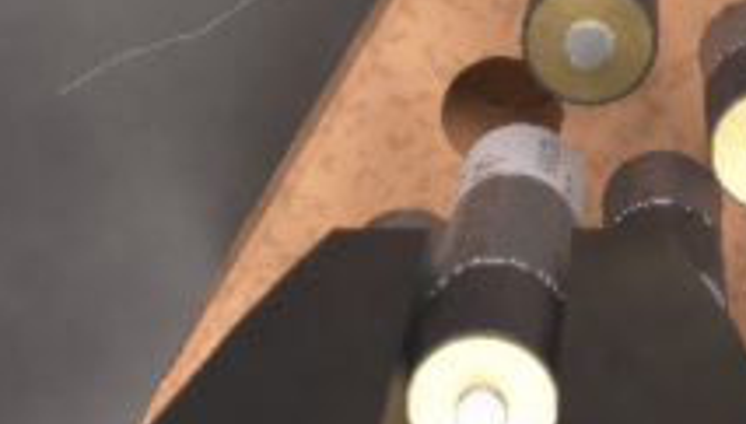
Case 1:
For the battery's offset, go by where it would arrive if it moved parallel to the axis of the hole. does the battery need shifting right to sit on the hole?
no
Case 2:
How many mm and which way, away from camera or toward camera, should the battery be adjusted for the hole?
2.4 mm toward the camera.
